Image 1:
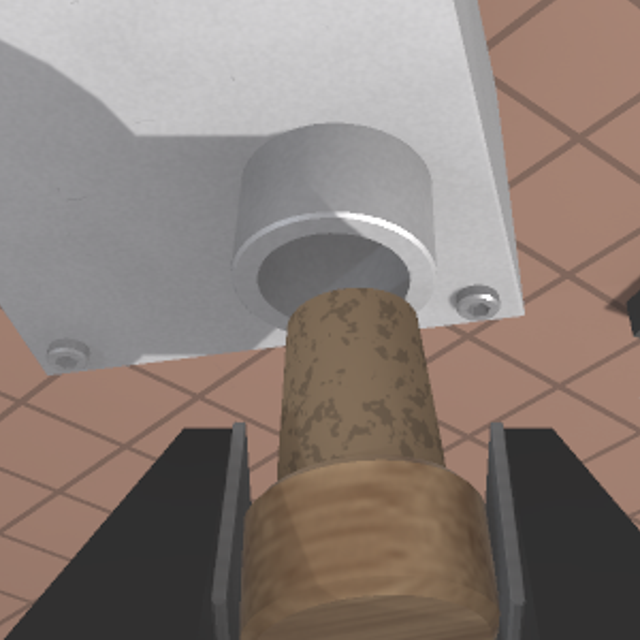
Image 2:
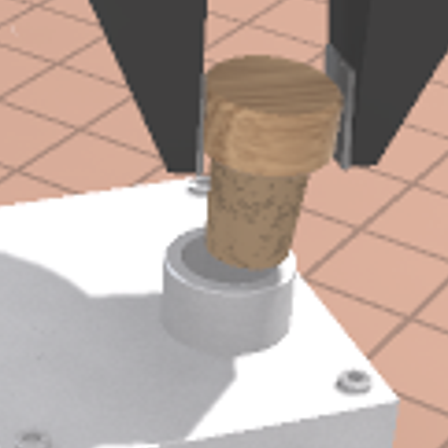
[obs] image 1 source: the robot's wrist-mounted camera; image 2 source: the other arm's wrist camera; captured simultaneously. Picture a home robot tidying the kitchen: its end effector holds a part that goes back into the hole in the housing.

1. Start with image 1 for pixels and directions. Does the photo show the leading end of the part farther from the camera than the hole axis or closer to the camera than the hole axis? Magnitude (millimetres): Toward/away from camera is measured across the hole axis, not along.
Farther, 2.7 mm

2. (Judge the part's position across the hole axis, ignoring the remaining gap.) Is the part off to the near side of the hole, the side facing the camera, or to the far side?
far
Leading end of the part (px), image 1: [352, 327]
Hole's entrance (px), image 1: [333, 281]
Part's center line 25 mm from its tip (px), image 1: [368, 580]
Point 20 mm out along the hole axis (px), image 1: [328, 466]
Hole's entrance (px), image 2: [230, 257]
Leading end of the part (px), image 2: [247, 246]
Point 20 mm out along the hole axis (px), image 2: [238, 154]
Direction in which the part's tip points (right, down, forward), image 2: [-0.09, 0.82, 0.57]
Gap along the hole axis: 3.7 mm
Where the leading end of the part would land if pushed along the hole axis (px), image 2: [245, 265]
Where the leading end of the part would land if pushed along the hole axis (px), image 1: [353, 296]

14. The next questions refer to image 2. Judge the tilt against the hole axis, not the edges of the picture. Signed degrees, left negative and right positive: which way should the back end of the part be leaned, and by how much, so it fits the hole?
-4°

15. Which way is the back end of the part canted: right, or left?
It's canted right.

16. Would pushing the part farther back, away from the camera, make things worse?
No

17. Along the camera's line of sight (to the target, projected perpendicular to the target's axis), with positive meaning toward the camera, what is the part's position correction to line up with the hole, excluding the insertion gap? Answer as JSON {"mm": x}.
{"mm": -2.2}
